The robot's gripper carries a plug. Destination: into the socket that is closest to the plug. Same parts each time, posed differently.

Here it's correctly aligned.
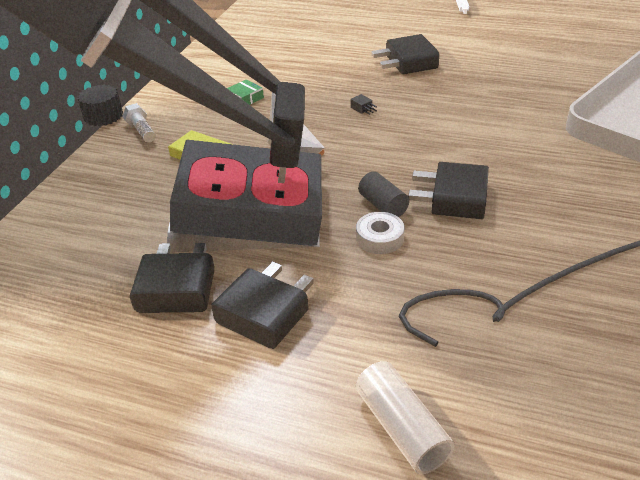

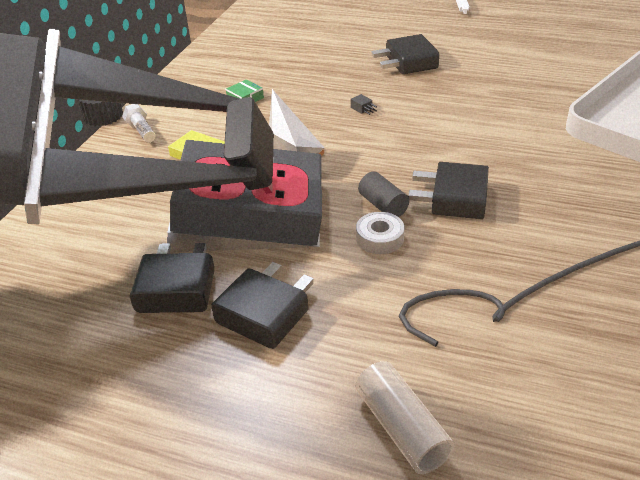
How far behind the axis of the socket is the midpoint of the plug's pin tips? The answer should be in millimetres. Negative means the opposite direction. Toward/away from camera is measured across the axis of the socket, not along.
-0.4

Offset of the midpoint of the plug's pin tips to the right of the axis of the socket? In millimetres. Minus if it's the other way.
-6.9

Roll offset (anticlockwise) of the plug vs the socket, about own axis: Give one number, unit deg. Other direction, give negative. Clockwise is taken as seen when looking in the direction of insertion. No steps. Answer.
-2
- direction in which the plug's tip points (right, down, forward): [0.30, 0.46, 0.83]

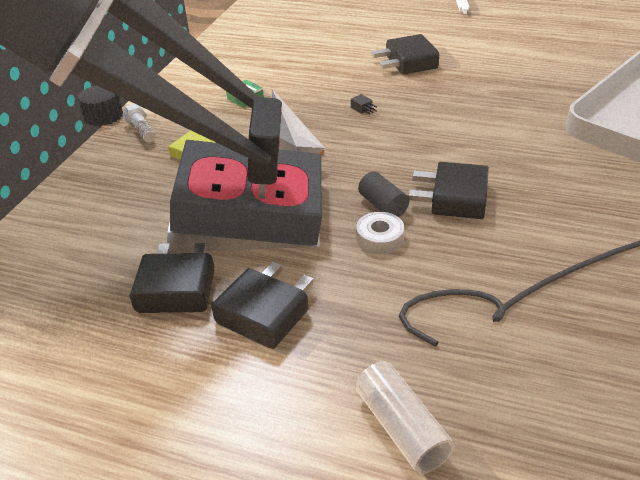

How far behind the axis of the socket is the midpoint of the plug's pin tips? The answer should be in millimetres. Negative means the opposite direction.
-8.1

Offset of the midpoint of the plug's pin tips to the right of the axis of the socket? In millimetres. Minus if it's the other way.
-10.7

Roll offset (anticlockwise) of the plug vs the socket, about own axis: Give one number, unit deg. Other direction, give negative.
0
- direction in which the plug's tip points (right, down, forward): [-0.09, 0.75, 0.66]

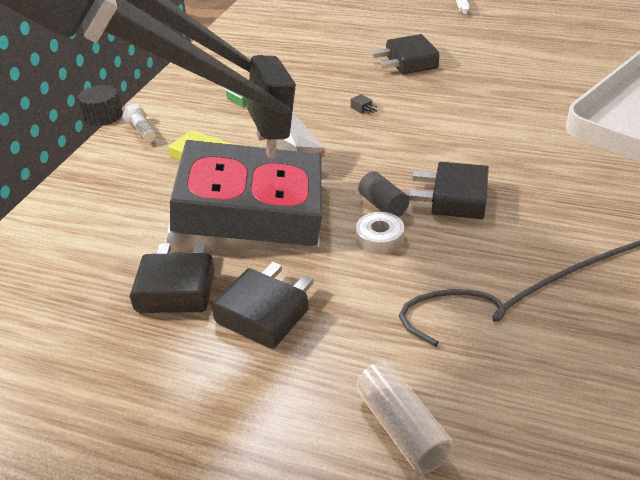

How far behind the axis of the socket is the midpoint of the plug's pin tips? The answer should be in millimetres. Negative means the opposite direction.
-0.2

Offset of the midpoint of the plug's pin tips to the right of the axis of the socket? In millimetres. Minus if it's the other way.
-11.5

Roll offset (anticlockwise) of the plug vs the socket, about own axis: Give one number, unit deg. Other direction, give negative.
17
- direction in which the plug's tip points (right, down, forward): [-0.13, 0.80, 0.58]

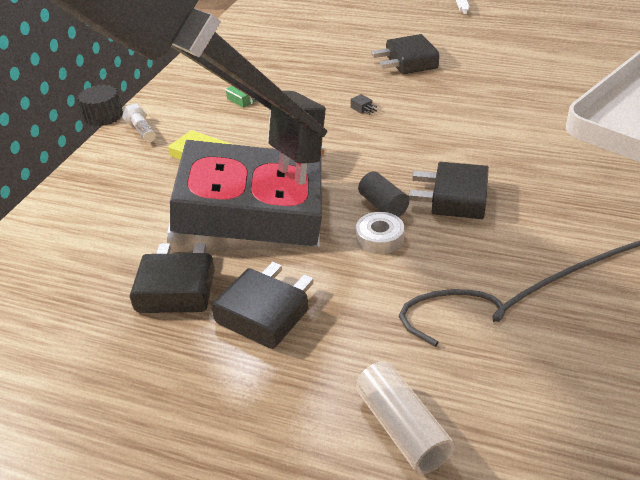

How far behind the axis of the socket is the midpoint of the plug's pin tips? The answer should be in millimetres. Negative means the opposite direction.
1.0

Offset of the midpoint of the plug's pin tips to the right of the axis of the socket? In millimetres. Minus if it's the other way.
6.2

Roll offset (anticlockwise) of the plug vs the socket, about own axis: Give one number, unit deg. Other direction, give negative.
28
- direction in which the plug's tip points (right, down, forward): [-0.10, 0.91, 0.41]

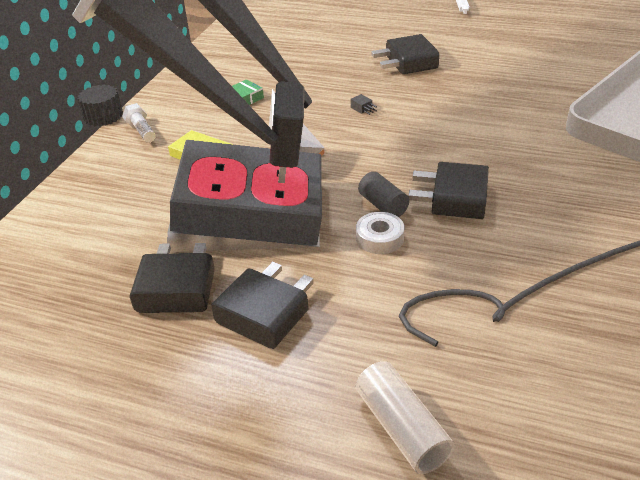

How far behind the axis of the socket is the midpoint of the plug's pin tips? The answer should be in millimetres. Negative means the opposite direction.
-0.1

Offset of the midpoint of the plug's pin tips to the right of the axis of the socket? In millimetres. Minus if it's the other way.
0.1

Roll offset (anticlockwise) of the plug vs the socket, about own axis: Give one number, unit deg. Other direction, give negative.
0
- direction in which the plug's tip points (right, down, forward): [-0.12, 0.76, 0.64]

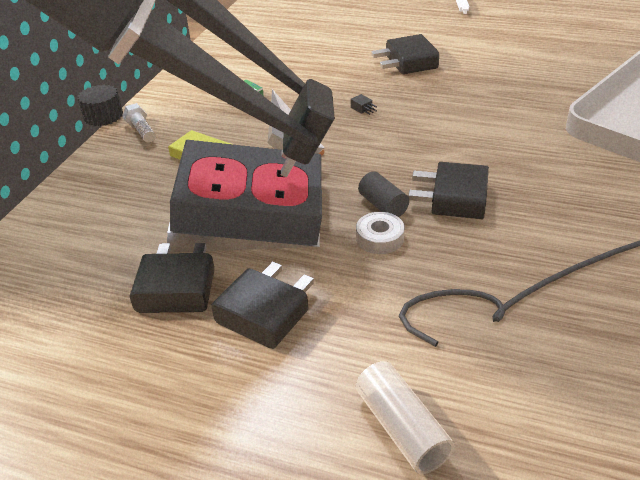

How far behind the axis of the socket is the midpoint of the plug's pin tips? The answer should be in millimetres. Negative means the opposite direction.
-2.9

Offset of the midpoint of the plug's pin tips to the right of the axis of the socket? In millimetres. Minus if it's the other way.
0.7

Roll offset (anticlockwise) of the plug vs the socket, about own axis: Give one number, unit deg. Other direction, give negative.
0
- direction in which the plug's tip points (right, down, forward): [-0.46, 0.72, 0.52]
